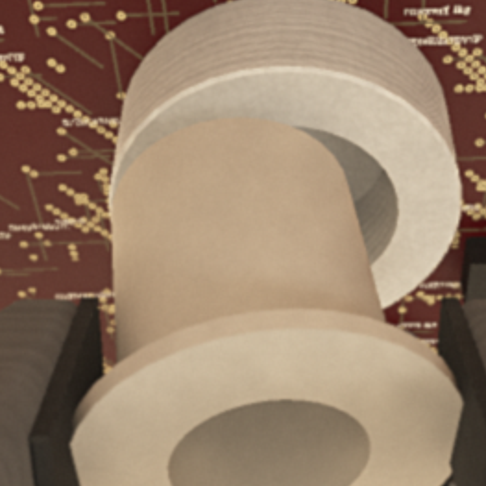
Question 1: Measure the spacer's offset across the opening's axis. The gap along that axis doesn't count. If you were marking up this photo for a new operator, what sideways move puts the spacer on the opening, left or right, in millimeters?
Right, 6 mm
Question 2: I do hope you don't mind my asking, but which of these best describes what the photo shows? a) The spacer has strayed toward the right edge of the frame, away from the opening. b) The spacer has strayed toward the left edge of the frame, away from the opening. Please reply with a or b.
b
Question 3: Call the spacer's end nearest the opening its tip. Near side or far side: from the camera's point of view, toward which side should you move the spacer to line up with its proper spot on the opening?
Far side
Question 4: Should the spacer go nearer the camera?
No
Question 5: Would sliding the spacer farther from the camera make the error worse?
No
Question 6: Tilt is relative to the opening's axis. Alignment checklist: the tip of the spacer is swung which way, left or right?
left
